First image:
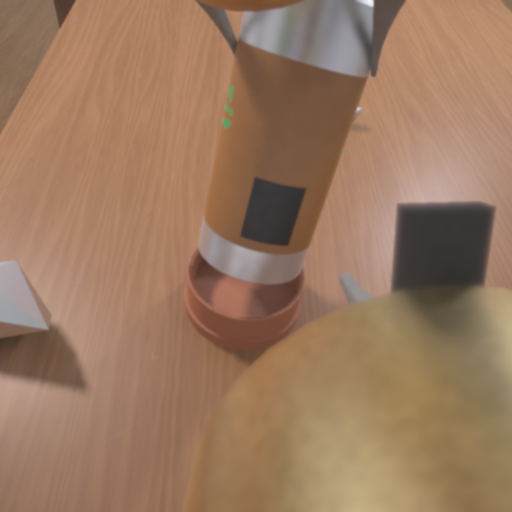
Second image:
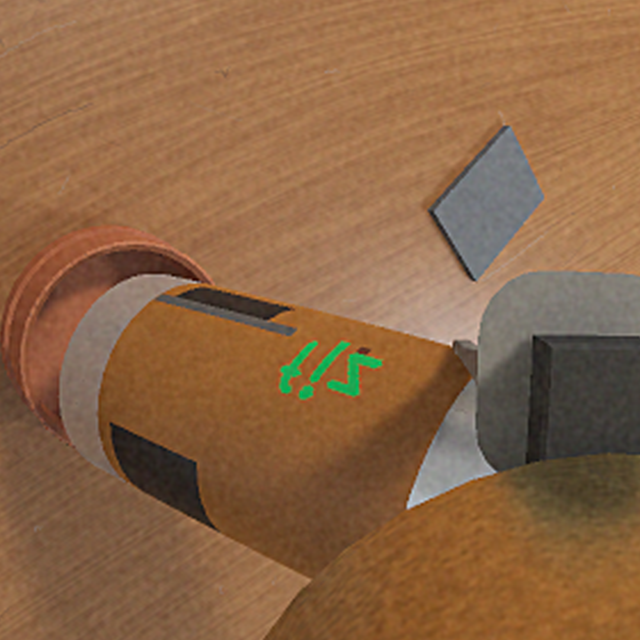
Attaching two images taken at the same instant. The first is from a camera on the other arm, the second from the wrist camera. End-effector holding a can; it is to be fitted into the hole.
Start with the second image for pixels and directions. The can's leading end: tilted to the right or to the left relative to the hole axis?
left
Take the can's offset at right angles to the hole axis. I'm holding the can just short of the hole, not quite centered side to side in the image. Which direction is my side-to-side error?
Leftward.
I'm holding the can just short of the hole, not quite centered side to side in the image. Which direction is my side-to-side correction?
Rightward.
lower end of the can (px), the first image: (250, 256)
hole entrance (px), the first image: (246, 270)
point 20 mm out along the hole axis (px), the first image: (250, 250)
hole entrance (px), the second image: (129, 352)
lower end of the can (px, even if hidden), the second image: (139, 373)
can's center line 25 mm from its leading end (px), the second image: (192, 393)
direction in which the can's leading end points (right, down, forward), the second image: [-0.82, -0.32, 0.47]
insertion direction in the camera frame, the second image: [-0.58, -0.40, 0.71]
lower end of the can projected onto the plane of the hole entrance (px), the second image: (122, 358)
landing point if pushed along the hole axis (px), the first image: (247, 274)
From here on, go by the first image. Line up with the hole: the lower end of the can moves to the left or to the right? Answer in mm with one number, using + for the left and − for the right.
0.7
